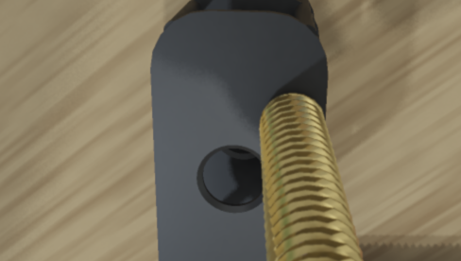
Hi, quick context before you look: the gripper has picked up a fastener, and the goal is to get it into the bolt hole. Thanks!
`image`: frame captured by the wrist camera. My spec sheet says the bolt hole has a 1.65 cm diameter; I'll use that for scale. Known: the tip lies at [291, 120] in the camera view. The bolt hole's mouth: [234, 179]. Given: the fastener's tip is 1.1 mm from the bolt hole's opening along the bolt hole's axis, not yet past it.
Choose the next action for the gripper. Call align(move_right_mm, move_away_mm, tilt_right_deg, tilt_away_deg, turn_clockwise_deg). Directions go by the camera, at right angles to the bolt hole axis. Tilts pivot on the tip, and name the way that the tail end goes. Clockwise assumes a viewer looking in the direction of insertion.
align(-12.9, 17.8, -4, -7, 0)
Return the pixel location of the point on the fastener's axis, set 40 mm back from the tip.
[308, 223]
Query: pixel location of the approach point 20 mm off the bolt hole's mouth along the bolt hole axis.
[226, 220]
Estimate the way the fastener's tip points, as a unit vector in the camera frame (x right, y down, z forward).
[-0.04, -0.43, 0.90]
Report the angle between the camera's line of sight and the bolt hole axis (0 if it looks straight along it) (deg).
27°
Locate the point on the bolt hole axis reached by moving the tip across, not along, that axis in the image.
[233, 181]
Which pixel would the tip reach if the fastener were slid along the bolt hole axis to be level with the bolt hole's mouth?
[291, 119]
